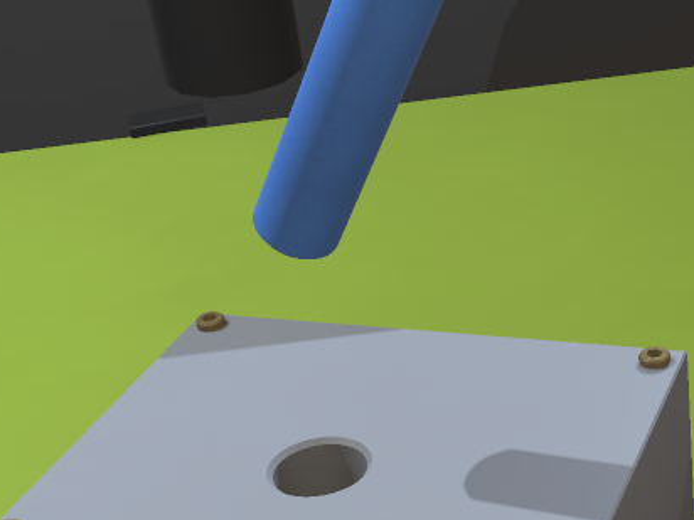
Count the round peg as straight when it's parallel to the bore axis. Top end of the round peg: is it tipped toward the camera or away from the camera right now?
toward

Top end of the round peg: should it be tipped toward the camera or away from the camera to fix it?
away

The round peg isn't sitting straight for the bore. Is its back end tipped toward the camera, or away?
Toward

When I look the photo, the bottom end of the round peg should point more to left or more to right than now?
right

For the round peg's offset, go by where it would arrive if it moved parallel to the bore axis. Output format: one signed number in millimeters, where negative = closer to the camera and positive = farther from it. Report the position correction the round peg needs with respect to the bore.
-2.2

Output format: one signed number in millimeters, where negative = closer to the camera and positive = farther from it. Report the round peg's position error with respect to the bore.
2.2

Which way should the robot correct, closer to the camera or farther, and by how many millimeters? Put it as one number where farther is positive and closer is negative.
-2.2 mm

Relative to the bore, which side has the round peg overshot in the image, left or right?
Right

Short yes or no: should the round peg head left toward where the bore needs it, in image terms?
Yes

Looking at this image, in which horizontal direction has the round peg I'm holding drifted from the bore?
To the right.
